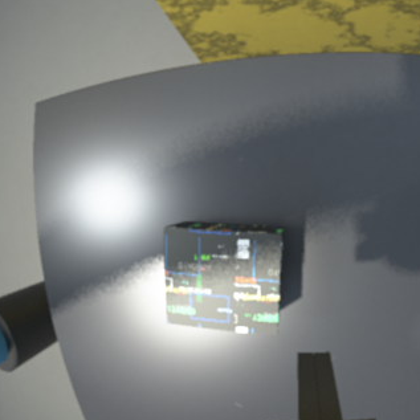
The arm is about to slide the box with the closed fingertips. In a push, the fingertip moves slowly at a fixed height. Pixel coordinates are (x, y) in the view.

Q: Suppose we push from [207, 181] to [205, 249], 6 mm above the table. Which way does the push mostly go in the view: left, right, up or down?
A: down

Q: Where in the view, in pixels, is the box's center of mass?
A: [226, 274]

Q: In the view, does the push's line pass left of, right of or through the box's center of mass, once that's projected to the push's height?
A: Left of it

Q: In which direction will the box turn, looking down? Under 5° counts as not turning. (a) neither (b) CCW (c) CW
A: b
